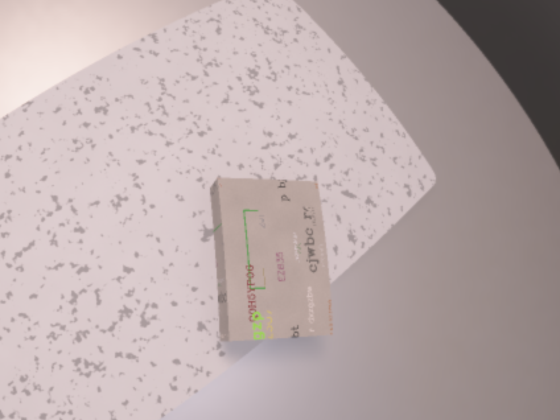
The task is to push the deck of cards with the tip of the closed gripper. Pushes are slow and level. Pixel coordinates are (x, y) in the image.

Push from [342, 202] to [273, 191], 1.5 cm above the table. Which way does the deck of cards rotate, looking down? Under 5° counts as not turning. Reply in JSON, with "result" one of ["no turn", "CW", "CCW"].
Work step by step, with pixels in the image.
In the image, it goes mostly left.
The center of mass is at [272, 259]. Projected to the push's height, it's at [276, 257].
The push's line passes above the center of mass.
Pushing left, above the center of mass, turns it counterclockwise.
Answer: {"result": "CCW"}
